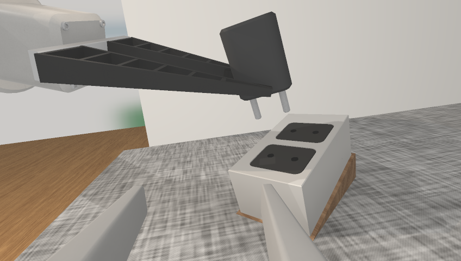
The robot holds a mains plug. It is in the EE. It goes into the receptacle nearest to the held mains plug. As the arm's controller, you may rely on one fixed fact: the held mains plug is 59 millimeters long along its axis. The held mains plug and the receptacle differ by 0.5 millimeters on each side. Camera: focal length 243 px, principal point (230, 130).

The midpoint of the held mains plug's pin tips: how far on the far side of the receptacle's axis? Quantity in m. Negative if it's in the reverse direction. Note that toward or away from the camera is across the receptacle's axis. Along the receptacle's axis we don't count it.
-0.0012

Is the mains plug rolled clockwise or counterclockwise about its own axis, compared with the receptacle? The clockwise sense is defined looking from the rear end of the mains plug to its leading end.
Counterclockwise

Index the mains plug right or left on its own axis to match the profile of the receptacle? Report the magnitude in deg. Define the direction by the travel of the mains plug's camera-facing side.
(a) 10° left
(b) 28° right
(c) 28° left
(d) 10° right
c

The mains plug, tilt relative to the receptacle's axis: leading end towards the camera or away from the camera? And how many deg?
1° towards

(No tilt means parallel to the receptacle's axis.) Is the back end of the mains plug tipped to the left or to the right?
left

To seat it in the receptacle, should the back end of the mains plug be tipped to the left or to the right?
right

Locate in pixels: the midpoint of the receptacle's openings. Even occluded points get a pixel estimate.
(282, 157)

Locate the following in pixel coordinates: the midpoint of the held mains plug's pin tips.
(272, 114)

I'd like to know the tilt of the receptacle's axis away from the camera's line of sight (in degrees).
59

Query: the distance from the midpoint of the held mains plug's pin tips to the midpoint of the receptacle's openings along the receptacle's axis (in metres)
0.0338

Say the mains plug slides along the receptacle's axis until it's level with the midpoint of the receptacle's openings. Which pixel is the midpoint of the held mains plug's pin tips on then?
(281, 158)

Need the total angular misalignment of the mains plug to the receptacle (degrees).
4
